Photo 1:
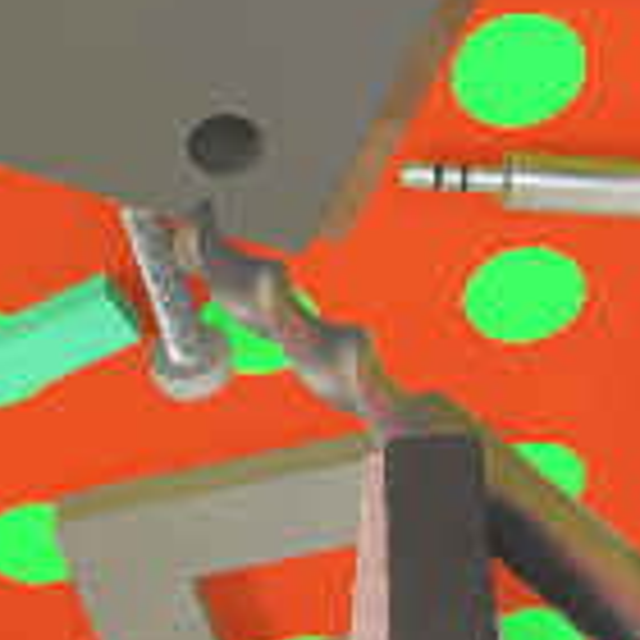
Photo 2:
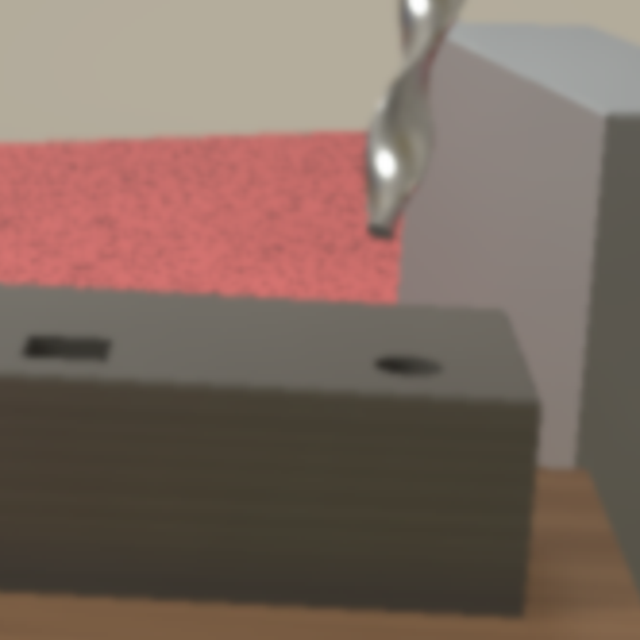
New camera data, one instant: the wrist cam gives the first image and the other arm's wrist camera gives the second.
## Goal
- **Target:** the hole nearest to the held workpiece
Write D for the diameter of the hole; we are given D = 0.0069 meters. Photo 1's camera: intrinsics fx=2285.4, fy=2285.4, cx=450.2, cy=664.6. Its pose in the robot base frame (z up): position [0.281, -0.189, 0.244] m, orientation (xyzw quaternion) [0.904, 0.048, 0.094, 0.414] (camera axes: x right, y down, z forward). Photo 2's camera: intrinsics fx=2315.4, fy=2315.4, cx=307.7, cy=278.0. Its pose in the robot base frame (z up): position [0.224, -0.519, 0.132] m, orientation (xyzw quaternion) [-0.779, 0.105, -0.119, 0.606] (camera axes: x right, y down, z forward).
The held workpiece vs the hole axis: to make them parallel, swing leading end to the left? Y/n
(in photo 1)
no

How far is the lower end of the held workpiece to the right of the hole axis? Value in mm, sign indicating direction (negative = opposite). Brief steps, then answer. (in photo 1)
Leading end at x=193, y=233, hole at x=225, y=146
Gap along the axis ≈ 13.3 mm
Pushed straight in, it lands at x=185, y=140
Its miss has a component of 40.1 px to the left
Scale that way ≈ 10.94 px/mm
Offset = 40.1 / 10.94 = 3.7 mm
Answer: -3.7

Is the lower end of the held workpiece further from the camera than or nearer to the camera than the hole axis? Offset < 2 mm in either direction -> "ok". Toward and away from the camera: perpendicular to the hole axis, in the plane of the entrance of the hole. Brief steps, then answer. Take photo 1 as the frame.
Photo 1: leading end at x=193, y=233, hole at x=225, y=146
Photo 2: leading end at x=380, y=232, hole at x=408, y=365
Let g be the gap along the axis, d the offset away from photo 1's camera, and s the offset to the right in photo 1
s ≈ -3.7 mm
In photo 1 it looks 7.2 mm out along the axis: 0.6 g + 0.8 d + 0.01 s = 7.2
In photo 2 it looks 12.5 mm out along the axis: 0.96 g - 0.23 d + 0.14 s = 12.5
Solving: g = 13.3 mm, d = -1.0 mm
Answer: ok

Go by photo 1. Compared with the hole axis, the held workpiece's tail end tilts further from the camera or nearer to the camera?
nearer
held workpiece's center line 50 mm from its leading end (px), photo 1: x=449, y=453
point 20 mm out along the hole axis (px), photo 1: x=241, y=288
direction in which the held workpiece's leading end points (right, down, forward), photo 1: [-0.45, -0.46, 0.77]
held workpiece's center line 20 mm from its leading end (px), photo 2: x=423, y=36
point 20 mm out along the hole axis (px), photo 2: x=423, y=164
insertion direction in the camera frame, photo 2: [-0.06, 0.97, 0.24]
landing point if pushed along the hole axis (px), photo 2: x=371, y=366
